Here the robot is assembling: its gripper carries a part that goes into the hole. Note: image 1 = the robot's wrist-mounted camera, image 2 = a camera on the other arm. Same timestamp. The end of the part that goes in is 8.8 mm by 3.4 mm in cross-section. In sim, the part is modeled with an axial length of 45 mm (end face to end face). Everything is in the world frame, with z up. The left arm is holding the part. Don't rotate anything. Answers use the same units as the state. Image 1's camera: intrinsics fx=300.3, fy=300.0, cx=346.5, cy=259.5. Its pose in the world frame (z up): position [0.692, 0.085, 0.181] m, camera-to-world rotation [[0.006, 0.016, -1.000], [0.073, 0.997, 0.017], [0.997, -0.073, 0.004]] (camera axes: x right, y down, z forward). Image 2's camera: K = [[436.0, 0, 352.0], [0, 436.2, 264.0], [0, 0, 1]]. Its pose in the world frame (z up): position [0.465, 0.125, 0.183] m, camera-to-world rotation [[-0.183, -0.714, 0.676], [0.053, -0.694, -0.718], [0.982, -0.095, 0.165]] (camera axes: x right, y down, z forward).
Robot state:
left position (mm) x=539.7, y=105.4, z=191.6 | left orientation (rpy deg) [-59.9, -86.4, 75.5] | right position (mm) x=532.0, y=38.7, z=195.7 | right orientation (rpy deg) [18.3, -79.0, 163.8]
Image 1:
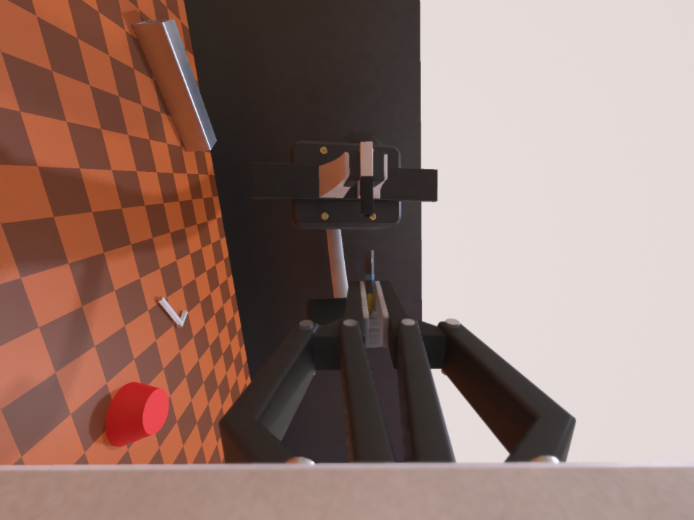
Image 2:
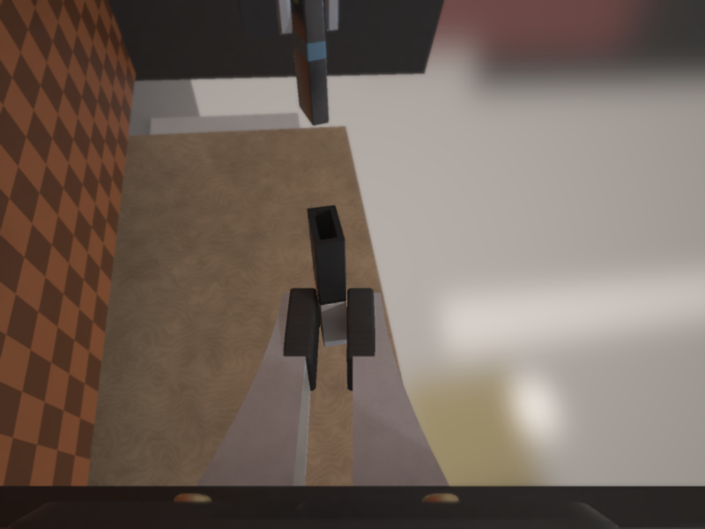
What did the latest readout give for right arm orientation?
[18.3, -79.0, 163.8]
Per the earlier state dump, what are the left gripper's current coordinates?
x=539.7, y=105.4, z=191.6
